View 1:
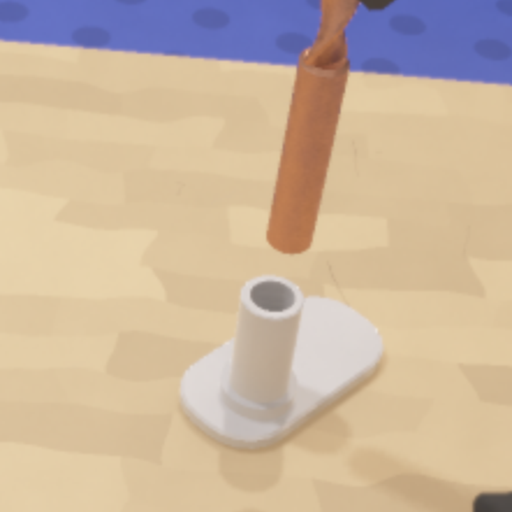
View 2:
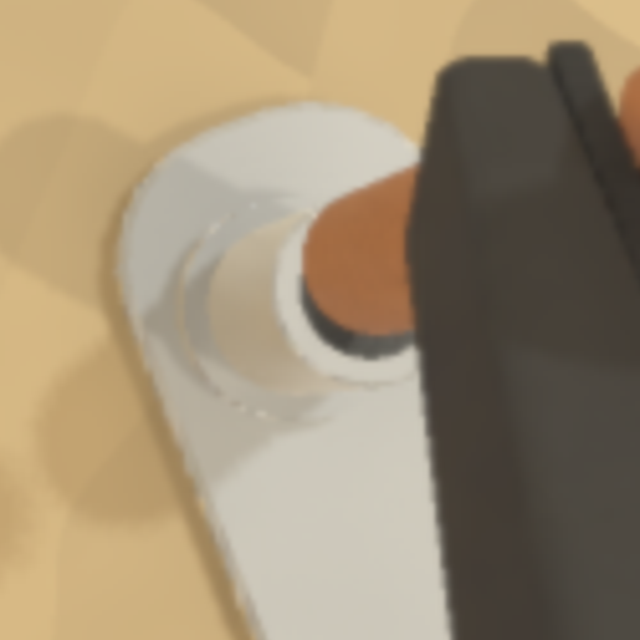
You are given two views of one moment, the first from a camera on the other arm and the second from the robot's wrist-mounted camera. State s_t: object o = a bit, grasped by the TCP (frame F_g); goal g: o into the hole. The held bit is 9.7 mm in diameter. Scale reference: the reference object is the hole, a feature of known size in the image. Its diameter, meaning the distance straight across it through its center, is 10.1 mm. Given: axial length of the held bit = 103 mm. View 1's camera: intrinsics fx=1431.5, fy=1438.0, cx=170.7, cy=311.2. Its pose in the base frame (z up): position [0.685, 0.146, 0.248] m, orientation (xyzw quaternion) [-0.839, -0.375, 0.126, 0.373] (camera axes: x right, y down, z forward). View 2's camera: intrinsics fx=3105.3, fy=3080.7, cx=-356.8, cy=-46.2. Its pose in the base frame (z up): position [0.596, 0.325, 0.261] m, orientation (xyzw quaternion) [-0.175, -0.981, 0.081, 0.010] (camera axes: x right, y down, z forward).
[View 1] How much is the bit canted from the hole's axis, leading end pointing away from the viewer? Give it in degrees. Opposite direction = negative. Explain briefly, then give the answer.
If it were straight, the bit would be seen about 50° from end-on
It's seen about 48° from end-on
Its back end leans 50 - 48 = 2° toward the viewer, so its leading end points away from the viewer
Final answer: 2
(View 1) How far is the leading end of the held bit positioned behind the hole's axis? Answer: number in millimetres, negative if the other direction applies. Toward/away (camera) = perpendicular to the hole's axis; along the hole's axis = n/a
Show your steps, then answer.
View 1: leading end at [288, 241], hole at [272, 296]
View 2: leading end at [373, 262], hole at [368, 290]
Let g be the gap along the axis, d the offset away from view 1's camera, and s the offset to the right in view 1
s ≈ 1.5 mm
In view 1 it looks 11.7 mm out along the axis: 0.74 g + 0.68 d = 11.7
In view 2 it looks -1.7 mm across the axis (down is positive): 0.72 d + 0.69 s = -1.7
Solving: g = 19.3 mm, d = -3.8 mm
Final answer: -3.8
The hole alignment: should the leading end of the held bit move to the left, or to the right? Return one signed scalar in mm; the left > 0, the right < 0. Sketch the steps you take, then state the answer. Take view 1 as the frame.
Leading end at [288, 241], hole at [272, 296]
Gap along the axis ≈ 19.4 mm
Pushed straight in, it lands at [277, 308]
Its miss has a component of 6.7 px to the right
Scale that way ≈ 4.58 px/mm
Offset = 6.7 / 4.58 = 1.5 mm
Final answer: 1.5
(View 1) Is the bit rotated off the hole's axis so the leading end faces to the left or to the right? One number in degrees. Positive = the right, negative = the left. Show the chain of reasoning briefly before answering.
Leading end at [288, 241]
50 mm back along its center line: [328, 41]
If it were straight, that would be at [322, 36]
The difference has a component of 7.0 px to the right
At about 5.45 px/mm, that's 7.0 / 5.45 = 1.3 mm
Its back end leans asin(1.3 / 50) = 1° that way, so its leading end points to the left
Final answer: -1
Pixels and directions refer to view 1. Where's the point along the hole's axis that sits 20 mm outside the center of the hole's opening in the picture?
[283, 226]
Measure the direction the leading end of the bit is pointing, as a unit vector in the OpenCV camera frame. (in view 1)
[-0.09, 0.70, 0.71]
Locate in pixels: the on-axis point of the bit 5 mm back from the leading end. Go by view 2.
[387, 257]
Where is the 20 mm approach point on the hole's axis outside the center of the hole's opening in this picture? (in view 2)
[436, 274]
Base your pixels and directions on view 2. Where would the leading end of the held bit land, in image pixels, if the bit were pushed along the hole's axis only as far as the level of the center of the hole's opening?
[313, 279]
